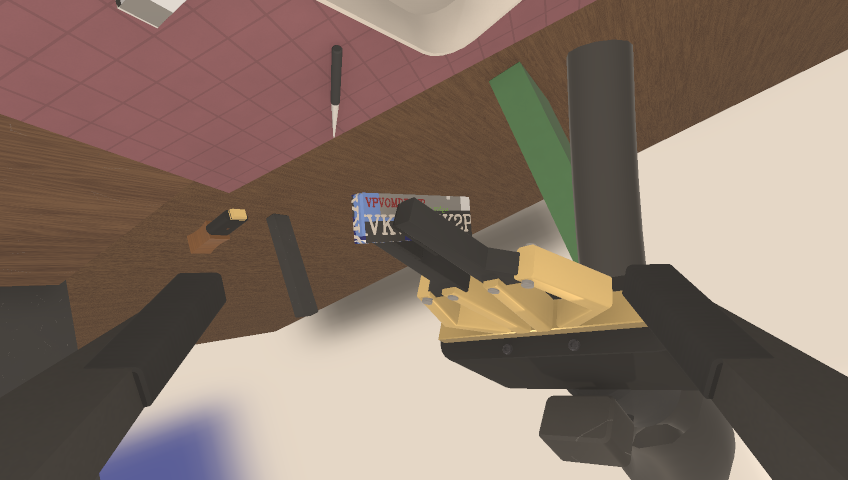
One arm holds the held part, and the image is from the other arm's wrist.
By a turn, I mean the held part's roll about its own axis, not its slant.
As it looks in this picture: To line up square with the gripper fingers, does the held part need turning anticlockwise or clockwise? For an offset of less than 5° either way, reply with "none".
anticlockwise
